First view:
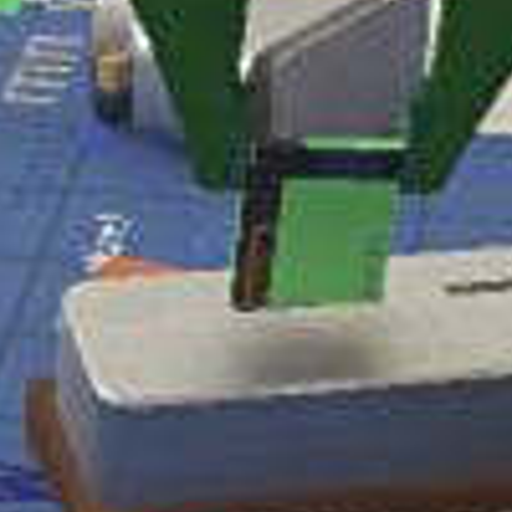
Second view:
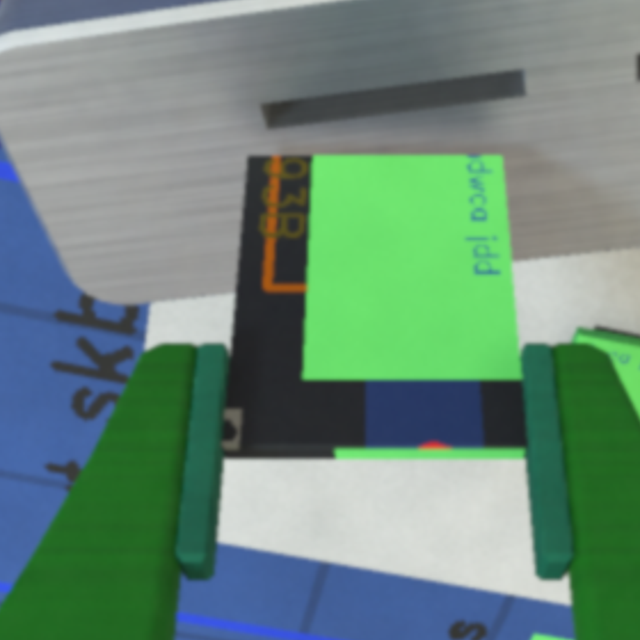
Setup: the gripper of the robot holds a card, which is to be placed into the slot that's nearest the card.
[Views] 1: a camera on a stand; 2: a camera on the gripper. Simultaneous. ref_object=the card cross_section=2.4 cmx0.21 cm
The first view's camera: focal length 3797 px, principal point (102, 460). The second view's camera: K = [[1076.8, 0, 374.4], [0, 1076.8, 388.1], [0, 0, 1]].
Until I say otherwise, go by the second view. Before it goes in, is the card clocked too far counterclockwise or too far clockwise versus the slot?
clockwise
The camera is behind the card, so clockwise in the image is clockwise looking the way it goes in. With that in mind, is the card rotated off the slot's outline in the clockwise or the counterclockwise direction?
It's rotated off in the clockwise direction.
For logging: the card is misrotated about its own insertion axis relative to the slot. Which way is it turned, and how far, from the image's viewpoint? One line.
clockwise 9 degrees
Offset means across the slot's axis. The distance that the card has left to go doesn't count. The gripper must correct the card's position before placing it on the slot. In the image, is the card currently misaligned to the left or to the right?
To the left
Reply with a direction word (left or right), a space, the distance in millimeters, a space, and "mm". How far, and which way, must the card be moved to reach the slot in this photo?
right 1.7 mm
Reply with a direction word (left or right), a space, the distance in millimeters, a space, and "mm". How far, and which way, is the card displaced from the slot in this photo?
left 1.7 mm
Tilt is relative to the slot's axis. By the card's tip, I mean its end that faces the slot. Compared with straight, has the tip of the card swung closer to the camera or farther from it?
closer
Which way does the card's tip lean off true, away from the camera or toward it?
Toward
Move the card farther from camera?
No
